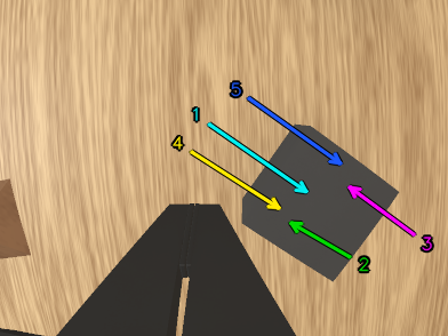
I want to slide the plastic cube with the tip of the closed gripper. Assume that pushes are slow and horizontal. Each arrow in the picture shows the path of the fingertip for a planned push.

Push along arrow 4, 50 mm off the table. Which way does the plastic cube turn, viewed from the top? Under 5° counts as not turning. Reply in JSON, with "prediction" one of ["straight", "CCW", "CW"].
{"prediction": "CCW"}
